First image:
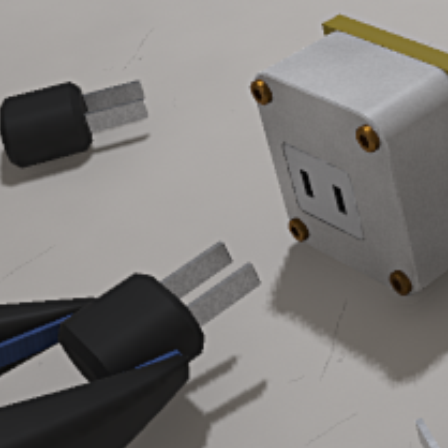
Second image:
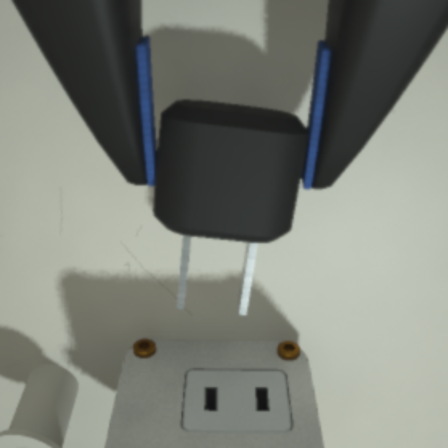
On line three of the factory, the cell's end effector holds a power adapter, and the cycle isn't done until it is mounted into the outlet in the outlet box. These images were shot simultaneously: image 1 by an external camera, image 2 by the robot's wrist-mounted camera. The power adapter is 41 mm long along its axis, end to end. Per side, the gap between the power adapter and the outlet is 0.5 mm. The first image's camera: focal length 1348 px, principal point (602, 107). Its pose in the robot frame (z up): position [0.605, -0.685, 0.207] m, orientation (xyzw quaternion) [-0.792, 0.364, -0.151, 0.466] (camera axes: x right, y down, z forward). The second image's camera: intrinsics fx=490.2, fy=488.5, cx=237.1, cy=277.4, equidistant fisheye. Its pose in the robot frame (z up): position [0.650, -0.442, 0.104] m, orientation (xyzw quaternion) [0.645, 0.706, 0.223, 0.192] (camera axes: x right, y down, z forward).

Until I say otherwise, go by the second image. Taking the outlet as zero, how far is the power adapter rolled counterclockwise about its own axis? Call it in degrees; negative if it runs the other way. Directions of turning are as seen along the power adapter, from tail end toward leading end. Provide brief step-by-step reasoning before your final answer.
Across its leading end, its midline runs from (177, 302) to (245, 308)
Matched to the outlet, that would run from (177, 302) to (245, 308)
So it's rolled about 0°
So: 0
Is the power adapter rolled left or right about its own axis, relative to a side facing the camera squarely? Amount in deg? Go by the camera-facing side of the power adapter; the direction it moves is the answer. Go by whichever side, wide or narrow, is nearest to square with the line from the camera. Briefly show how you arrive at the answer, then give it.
Across its leading end, its midline runs from (177, 302) to (245, 308)
Square to the camera, that would run from (177, 301) to (245, 309)
So it's rolled about 2° right
So: right, 2°
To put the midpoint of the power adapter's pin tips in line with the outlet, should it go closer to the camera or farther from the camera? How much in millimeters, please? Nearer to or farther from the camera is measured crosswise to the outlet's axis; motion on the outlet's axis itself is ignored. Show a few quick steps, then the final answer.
The second image: leading end at (211, 305), outlet at (236, 398)
The first image: leading end at (241, 261), outlet at (323, 191)
Let g be the gap along the axis, d the offset away from the second image's camera, and s the offset to the right in the second image
s ≈ -6.1 mm
In the second image it looks 19.2 mm out along the axis: 0.67 g + 0.75 d + 0.03 s = 19.2
In the first image it looks 3.4 mm across the axis (down is positive): 0.79 d - 0.61 s = 3.4
Solving: g = 29.4 mm, d = -0.4 mm
So: farther, 0.4 mm
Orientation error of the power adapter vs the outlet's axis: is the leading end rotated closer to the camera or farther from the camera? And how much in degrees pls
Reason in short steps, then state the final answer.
Leading end at (211, 305)
30 mm back along its center line: (229, 165)
If it were straight, that would be at (212, 170)
The difference has a component of 7.4 px farther from the camera
At about 1.99 px/mm, that's 7.4 / 1.99 = 3.7 mm
Its tail end leans asin(3.7 / 30) = 7° that way, so its leading end points closer to the camera
So: closer, 7°
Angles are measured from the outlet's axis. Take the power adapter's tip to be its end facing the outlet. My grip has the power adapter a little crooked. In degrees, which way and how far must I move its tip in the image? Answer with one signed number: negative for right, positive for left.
-6°
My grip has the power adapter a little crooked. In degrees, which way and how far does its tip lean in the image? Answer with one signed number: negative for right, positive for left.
6°
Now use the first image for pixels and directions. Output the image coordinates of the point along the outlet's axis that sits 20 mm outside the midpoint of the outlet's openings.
(258, 233)
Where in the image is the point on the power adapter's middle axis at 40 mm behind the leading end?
(88, 368)
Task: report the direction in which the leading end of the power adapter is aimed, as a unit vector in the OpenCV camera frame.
[0.70, -0.52, 0.49]
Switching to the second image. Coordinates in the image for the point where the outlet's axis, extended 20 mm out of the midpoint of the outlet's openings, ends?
(239, 339)
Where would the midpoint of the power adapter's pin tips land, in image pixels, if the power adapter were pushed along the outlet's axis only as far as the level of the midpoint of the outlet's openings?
(211, 399)
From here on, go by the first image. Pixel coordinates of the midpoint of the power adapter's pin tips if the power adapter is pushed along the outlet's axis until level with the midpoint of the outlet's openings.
(338, 198)
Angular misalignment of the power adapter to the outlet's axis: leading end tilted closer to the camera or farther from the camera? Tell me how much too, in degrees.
closer, 9°
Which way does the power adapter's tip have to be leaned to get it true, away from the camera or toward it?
Away
